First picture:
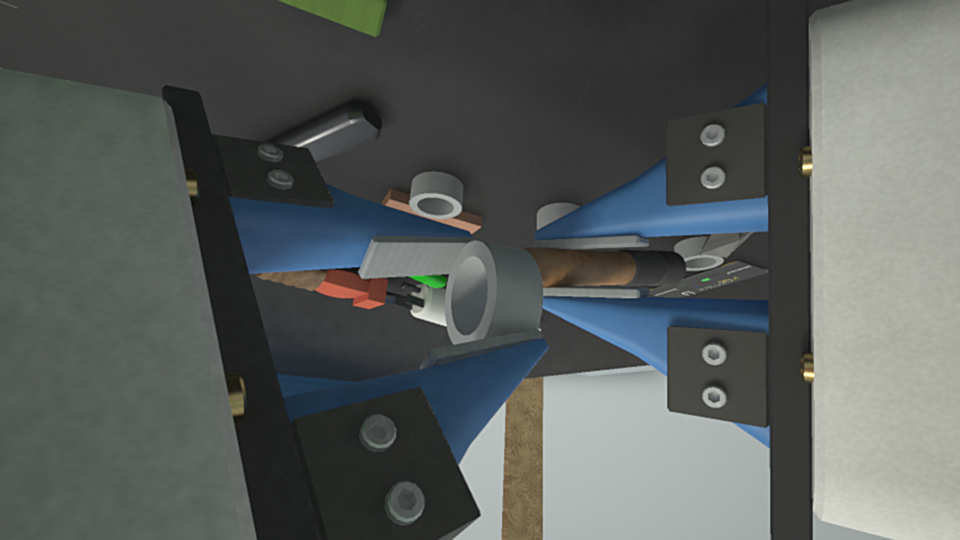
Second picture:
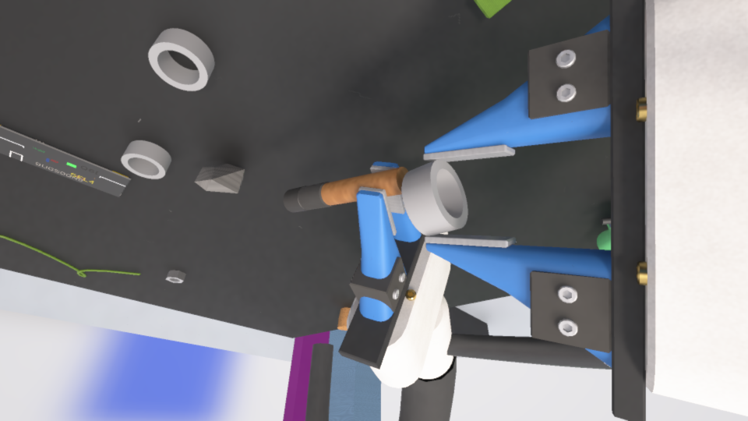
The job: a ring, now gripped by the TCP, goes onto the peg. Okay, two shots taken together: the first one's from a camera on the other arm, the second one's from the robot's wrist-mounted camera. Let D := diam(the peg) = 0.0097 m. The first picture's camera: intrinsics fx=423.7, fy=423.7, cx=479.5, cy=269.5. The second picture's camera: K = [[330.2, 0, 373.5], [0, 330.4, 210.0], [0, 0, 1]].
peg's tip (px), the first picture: x=520, y=267
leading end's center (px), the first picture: x=512, y=300
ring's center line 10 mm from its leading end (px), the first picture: x=471, y=296
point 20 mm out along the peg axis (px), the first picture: x=448, y=267
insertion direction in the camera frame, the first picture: [0.82, 0.00, 0.57]
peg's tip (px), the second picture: x=404, y=180
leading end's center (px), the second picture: x=421, y=203
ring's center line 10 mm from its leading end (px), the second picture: x=447, y=194
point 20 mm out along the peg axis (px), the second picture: x=456, y=170
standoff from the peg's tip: 7.0 mm
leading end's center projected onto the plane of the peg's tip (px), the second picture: x=404, y=205
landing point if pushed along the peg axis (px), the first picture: x=535, y=299
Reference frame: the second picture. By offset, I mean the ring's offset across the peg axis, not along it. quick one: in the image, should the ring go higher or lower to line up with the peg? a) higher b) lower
a
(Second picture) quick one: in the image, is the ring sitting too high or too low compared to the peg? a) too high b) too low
b
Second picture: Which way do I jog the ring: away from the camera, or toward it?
away
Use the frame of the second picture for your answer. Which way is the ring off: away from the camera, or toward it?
toward
